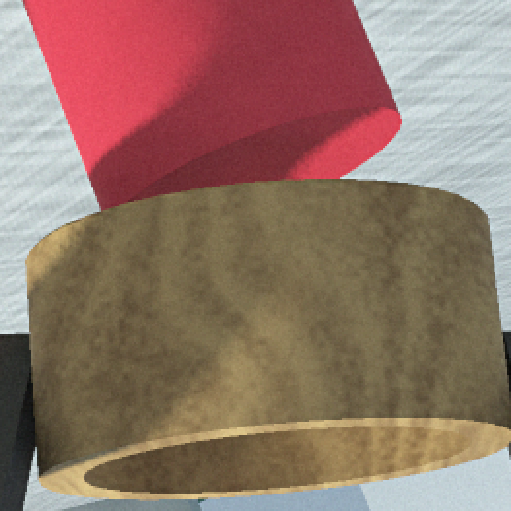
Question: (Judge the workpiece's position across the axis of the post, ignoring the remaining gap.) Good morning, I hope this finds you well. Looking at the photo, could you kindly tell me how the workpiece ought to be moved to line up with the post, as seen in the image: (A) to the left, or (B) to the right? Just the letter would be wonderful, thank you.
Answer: B

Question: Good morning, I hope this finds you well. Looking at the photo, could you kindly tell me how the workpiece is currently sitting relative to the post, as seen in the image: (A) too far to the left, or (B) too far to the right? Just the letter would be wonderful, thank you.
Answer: A

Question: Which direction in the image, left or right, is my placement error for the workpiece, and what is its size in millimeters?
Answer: Left, 1.7 mm

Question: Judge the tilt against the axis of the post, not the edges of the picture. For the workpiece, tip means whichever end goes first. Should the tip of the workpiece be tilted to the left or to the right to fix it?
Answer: The tip should be tilted to the left.

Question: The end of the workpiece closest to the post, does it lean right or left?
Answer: It leans right.

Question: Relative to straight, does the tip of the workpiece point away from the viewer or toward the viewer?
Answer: away
